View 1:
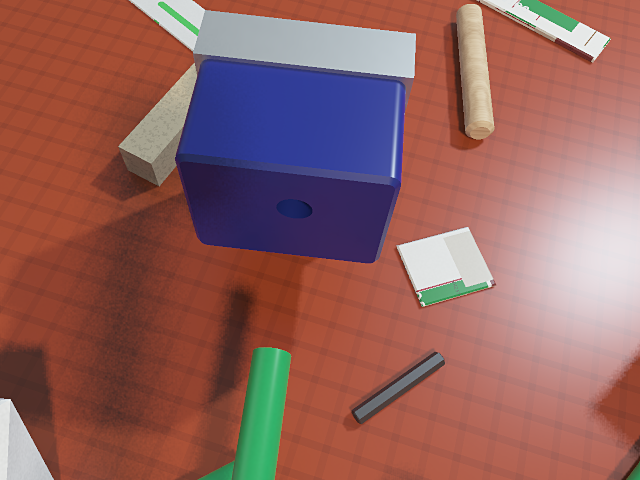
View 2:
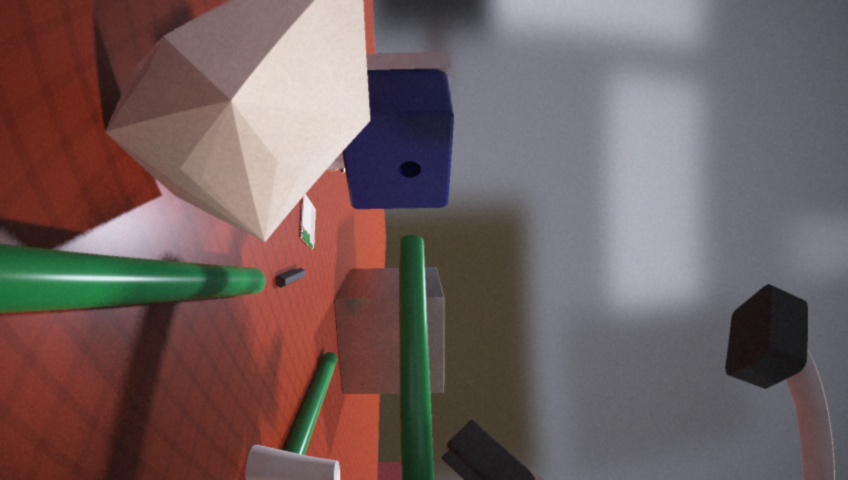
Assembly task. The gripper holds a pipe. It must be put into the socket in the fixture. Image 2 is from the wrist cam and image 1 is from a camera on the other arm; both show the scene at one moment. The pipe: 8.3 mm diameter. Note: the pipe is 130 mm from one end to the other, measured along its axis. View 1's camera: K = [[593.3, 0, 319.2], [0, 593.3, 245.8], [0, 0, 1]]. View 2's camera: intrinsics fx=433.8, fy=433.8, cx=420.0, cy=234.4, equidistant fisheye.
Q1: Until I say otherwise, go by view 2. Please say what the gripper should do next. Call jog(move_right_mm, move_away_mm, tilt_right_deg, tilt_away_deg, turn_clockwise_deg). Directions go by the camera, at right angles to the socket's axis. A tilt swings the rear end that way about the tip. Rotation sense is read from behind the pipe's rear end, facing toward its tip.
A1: jog(0.1, 0.2, 0, 0, 0)
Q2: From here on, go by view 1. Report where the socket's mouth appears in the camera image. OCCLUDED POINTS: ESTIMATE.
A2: (294, 209)
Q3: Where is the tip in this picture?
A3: (272, 353)
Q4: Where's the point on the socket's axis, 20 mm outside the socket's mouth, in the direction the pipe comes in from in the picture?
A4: (283, 283)
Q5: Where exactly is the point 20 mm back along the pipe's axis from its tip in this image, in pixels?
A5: (257, 450)
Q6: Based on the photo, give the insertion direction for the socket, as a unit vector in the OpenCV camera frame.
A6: [0.11, -0.88, 0.47]
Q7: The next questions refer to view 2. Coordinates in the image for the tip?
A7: (411, 242)
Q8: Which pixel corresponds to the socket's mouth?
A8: (410, 169)
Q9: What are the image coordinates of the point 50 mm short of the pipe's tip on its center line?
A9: (414, 384)
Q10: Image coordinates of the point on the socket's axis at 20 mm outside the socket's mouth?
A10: (410, 206)
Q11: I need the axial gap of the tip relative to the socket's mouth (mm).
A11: 36.7 mm
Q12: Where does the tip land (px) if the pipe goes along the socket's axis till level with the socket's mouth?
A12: (409, 169)
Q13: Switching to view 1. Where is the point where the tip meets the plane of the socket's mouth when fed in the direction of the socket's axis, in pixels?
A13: (293, 209)
